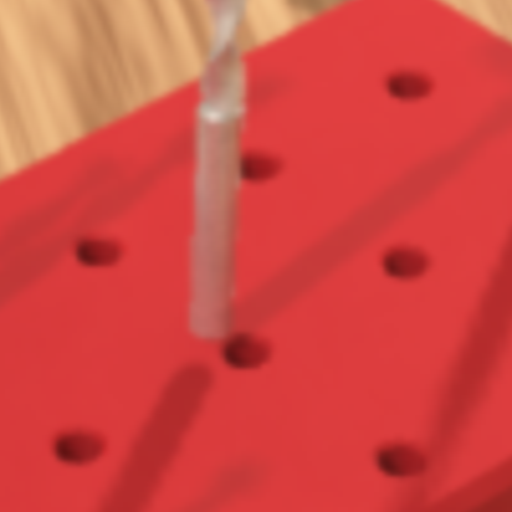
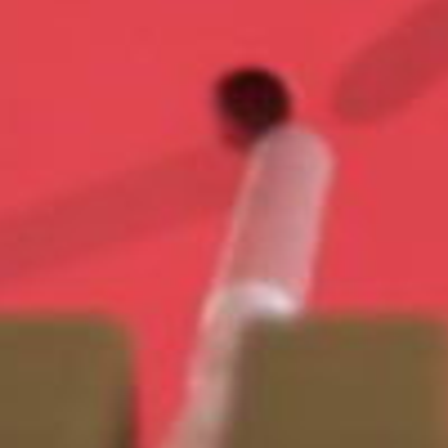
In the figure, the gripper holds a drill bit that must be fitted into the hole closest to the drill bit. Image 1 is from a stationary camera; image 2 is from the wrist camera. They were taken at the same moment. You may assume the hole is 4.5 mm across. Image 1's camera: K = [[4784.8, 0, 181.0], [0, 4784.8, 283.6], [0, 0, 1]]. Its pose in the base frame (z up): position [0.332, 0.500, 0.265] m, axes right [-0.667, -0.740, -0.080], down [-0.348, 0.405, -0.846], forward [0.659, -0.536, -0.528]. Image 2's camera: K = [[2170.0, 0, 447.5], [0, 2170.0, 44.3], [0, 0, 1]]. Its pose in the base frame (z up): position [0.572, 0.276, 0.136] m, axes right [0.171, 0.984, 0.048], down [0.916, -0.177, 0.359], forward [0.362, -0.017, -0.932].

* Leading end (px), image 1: [211, 329]
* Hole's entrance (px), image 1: [245, 351]
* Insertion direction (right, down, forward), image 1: [-0.01, 0.79, 0.61]
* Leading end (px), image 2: [293, 159]
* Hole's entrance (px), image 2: [252, 107]
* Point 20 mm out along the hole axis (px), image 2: [224, 222]
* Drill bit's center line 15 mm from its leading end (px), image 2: [269, 253]
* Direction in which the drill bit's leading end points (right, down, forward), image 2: [0.00, -0.24, 0.97]
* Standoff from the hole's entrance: 0.0018 m
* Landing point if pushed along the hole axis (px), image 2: [294, 150]
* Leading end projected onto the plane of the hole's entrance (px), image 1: [210, 344]
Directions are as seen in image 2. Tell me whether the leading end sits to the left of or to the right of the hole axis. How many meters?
0.0027 m right
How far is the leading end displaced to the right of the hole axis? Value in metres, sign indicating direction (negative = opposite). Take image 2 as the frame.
0.0027
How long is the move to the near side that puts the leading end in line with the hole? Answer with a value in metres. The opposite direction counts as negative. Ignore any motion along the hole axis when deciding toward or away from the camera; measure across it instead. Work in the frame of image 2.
0.0019
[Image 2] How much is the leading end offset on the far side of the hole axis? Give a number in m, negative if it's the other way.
0.0019
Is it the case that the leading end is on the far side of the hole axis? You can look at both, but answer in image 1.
Yes
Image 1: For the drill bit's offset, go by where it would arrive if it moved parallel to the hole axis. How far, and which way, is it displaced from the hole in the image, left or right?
3.2 mm left
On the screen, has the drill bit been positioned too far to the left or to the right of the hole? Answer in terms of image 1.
It has been positioned too far to the left.
